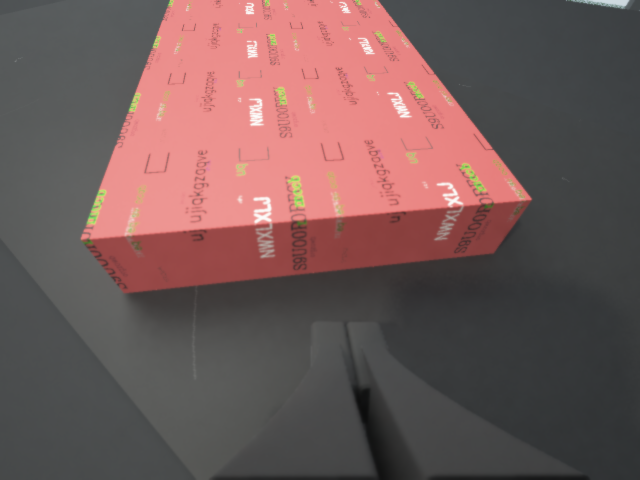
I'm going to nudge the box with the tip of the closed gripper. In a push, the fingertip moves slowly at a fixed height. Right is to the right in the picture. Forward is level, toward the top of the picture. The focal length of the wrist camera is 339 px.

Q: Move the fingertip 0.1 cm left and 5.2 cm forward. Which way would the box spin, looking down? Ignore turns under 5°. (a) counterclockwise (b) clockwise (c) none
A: c
